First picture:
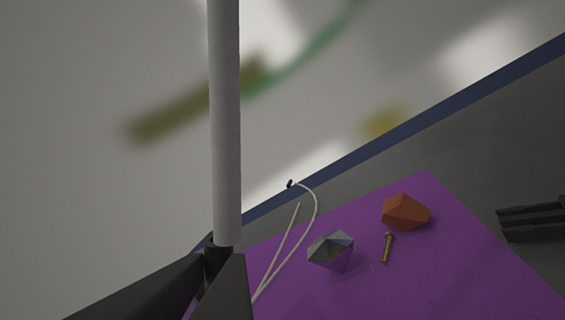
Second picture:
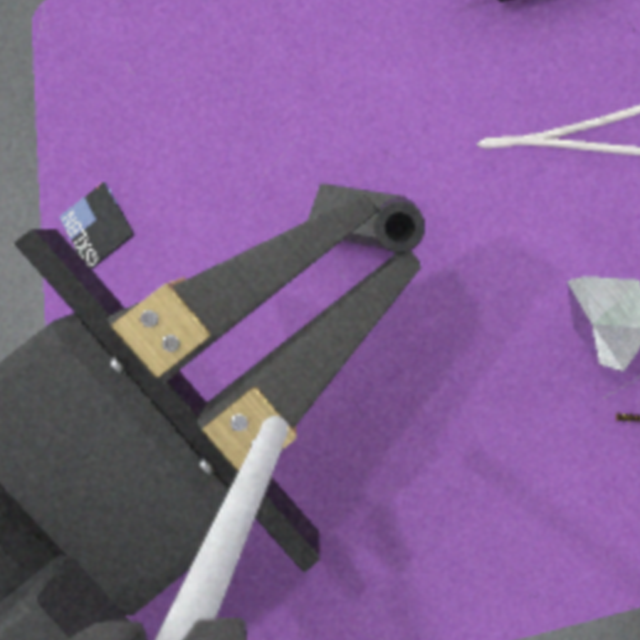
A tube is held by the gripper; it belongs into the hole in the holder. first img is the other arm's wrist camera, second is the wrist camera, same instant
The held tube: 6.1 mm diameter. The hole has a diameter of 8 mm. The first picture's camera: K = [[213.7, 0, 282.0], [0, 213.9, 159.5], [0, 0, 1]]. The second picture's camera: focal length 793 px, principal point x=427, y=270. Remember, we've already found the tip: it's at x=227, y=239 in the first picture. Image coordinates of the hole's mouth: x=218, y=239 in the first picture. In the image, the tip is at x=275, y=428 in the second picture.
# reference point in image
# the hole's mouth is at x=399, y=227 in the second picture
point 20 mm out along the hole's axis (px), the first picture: x=217, y=197
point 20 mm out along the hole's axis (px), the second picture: x=400, y=234
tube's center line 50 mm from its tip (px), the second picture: x=232, y=526
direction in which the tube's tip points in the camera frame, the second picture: [-0.04, -0.14, 0.99]
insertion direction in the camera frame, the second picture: [-0.04, -0.14, 0.99]
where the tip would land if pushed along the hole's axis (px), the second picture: x=289, y=395
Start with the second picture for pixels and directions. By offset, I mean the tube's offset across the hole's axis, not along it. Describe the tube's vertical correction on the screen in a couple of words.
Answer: Move it up
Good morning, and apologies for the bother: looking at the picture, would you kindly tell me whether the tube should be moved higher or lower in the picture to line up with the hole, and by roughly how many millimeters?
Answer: Higher, by 45.1 mm
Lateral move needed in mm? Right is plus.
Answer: 29.5 mm
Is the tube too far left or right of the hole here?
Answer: left
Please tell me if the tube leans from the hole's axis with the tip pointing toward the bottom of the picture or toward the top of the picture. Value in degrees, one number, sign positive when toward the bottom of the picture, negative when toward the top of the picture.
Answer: 0
